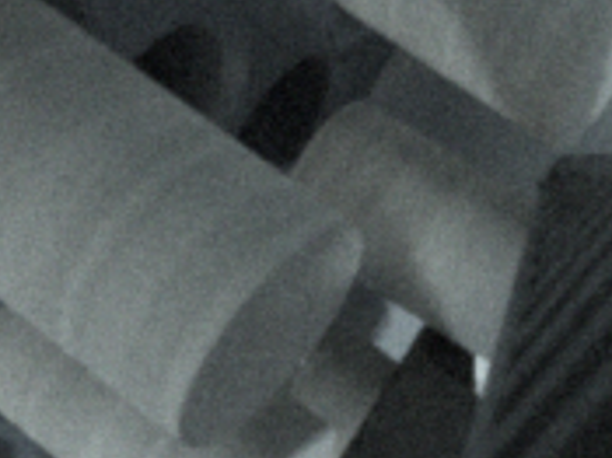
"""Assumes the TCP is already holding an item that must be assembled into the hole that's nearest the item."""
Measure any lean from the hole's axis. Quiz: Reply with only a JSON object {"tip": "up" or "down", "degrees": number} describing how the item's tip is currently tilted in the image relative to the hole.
{"tip": "down", "degrees": 4}
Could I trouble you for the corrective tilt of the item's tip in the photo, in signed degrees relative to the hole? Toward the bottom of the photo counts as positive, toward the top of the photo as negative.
-4°
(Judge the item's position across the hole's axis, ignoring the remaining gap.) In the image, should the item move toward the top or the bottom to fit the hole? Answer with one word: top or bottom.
top
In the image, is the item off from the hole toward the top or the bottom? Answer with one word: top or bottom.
bottom
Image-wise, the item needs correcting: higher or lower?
Higher
